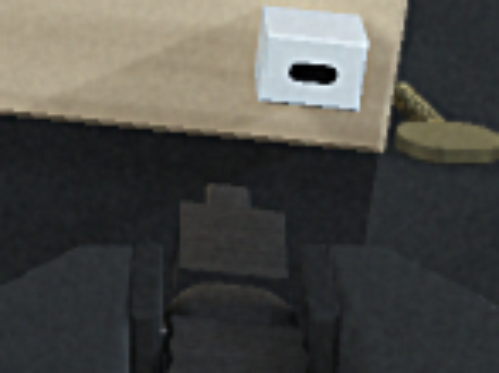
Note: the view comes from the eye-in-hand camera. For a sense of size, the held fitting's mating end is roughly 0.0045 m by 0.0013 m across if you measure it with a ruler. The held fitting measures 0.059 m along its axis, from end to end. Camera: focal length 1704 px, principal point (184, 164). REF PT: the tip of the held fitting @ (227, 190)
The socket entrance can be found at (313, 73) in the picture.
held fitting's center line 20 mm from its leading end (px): (229, 275)
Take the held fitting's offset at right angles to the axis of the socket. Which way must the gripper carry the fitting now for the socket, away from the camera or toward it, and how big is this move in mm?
Toward the camera, 2.8 mm.
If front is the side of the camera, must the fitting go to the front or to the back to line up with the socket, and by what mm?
To the front, 2.8 mm.
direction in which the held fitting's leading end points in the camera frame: [0.01, -0.36, 0.93]
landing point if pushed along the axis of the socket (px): (222, 109)
